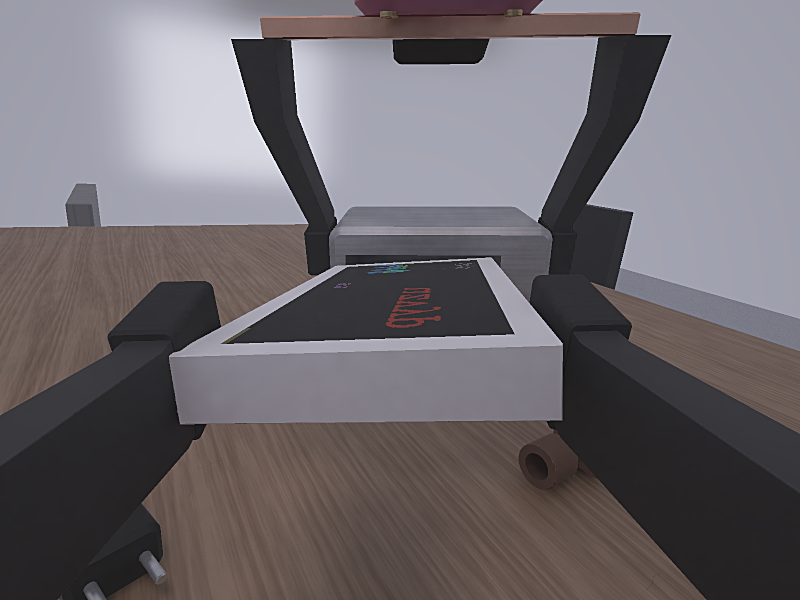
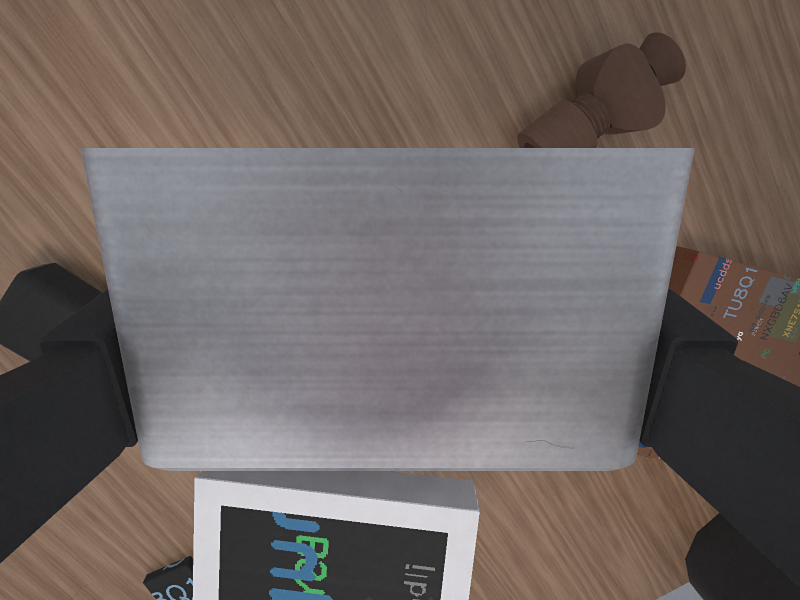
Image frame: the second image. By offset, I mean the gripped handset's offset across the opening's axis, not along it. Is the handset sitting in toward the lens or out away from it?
in

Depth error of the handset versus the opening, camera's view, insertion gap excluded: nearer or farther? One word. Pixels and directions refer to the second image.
nearer

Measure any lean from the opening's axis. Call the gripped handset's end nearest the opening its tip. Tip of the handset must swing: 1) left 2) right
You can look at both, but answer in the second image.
1

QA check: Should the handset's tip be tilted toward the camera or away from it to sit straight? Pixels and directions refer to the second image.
The tip should be tilted 8° toward the camera.

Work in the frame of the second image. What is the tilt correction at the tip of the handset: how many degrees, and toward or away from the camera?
8° toward the camera

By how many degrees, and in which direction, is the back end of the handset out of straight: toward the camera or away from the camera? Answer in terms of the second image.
8°, toward the camera

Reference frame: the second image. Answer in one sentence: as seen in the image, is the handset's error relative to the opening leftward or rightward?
Its error is leftward.

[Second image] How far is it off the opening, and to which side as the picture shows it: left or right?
3.8 mm to the left
